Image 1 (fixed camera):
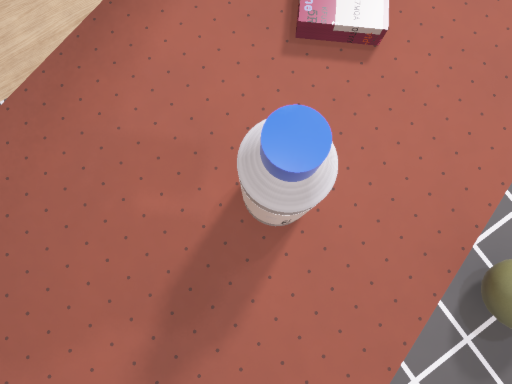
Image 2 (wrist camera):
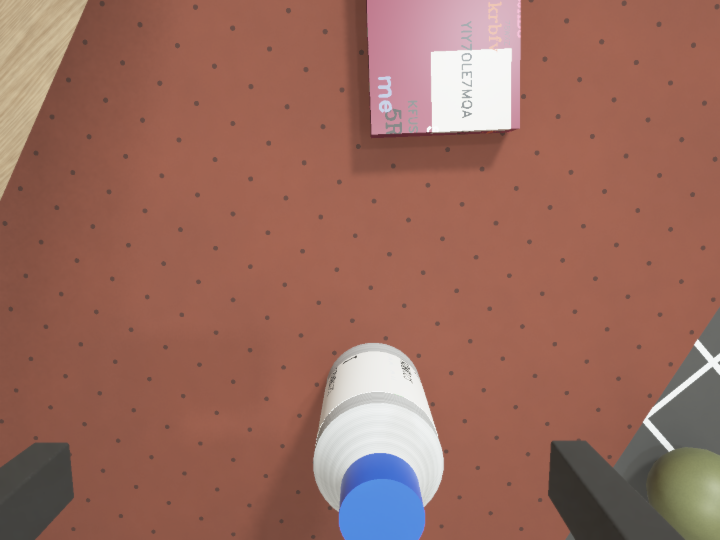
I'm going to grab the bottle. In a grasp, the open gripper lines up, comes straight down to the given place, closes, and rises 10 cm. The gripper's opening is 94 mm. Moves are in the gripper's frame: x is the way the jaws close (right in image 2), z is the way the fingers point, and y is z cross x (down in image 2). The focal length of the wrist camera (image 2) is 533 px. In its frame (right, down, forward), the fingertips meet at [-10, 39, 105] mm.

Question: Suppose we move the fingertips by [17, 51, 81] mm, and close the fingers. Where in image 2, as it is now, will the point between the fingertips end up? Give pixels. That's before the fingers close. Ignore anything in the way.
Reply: [380, 482]

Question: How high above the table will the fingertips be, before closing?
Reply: 92 mm

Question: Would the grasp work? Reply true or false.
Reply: true

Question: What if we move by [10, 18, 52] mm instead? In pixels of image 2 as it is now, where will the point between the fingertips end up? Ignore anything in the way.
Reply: [362, 435]

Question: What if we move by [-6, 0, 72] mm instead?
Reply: [311, 356]

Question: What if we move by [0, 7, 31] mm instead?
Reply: [322, 433]
